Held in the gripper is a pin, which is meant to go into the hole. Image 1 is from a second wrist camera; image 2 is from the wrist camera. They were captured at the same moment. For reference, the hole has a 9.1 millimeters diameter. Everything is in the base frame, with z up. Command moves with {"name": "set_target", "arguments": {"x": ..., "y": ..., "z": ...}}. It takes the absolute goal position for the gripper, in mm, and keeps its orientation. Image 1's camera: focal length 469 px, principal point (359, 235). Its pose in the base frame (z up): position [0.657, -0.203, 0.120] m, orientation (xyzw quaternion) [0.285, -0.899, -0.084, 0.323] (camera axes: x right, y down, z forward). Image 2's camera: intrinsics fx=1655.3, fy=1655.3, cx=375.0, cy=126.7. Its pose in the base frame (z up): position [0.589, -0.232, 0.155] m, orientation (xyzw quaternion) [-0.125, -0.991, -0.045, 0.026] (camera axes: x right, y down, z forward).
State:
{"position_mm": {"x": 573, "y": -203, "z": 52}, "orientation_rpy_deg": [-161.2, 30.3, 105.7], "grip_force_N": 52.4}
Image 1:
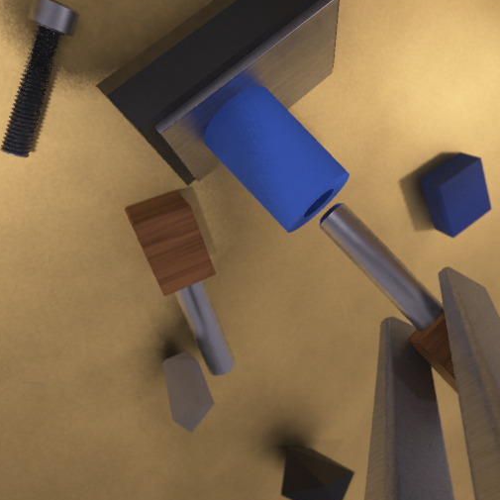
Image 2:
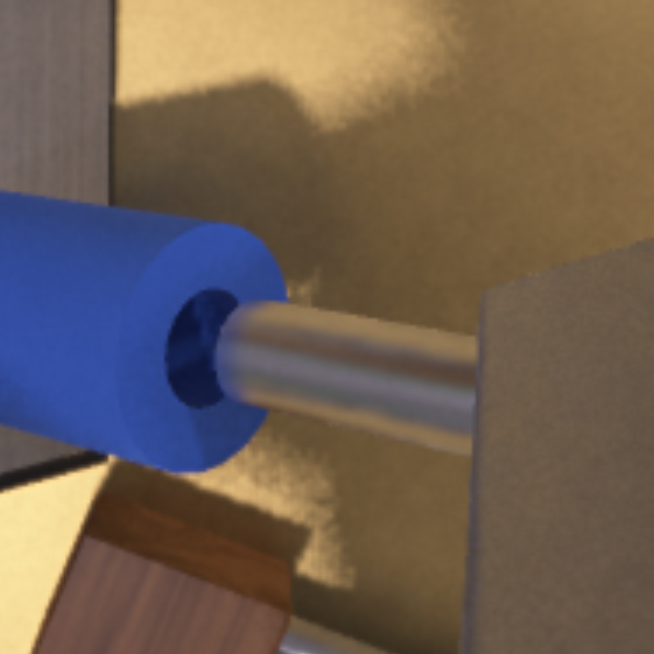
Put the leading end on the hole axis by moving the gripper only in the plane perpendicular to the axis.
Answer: {"name": "set_target", "arguments": {"x": 573, "y": -203, "z": 52}}
